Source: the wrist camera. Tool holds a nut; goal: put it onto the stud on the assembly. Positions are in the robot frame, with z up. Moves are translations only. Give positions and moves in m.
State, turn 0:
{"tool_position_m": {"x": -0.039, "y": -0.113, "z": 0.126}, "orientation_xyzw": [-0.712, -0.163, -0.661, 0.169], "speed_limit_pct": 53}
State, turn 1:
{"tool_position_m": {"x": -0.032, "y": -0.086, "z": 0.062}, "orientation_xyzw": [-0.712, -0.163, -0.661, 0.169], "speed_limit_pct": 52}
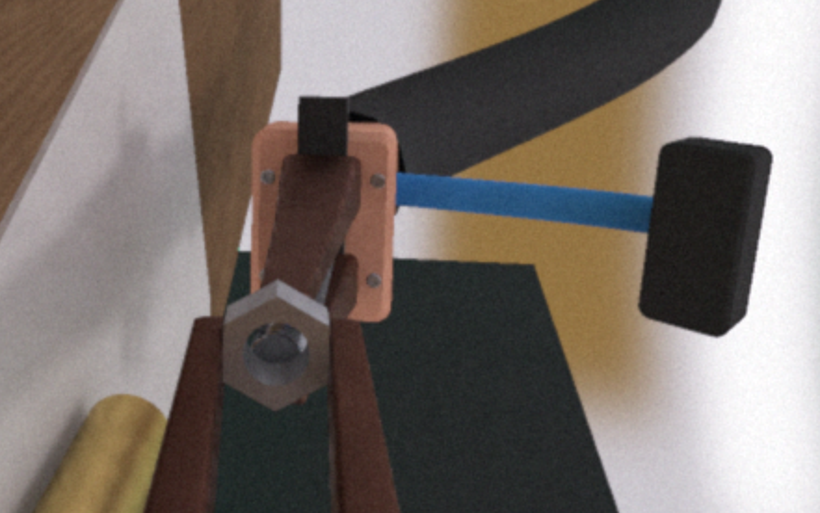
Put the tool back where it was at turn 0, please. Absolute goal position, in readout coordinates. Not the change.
{"x": -0.039, "y": -0.113, "z": 0.126}
